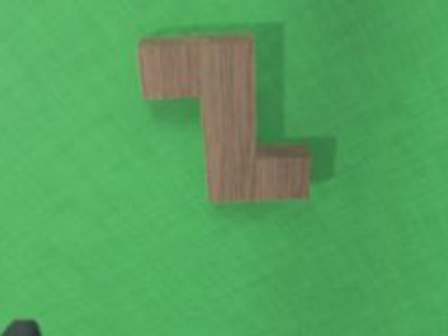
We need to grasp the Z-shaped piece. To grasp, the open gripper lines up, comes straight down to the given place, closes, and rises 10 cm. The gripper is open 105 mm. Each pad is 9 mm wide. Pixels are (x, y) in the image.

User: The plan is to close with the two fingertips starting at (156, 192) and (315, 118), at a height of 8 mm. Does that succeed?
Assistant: Yes
